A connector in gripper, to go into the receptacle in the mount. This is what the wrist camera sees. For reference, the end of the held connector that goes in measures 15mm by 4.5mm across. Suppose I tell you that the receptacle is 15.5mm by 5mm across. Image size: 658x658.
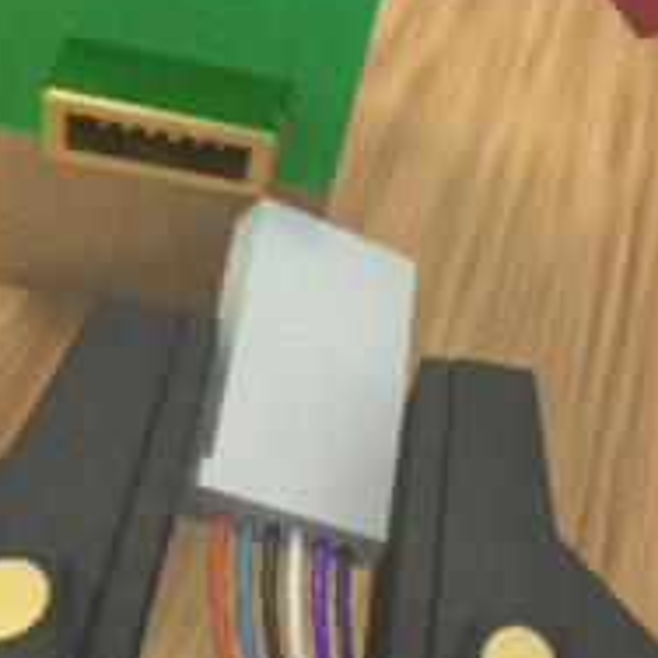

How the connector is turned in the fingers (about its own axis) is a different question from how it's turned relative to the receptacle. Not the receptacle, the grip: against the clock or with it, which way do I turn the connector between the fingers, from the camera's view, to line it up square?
against
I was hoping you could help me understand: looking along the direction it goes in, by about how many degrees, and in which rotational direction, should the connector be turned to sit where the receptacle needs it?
23° counterclockwise
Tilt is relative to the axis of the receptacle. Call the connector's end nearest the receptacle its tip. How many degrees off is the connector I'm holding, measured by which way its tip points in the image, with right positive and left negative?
-2°
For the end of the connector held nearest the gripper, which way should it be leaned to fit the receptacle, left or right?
left
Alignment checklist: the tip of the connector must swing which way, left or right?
right
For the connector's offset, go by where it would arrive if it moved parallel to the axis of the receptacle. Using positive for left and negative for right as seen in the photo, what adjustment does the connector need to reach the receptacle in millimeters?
+15.8 mm
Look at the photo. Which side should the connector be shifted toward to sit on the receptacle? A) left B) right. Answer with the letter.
A
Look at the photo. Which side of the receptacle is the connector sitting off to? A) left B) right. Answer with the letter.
B
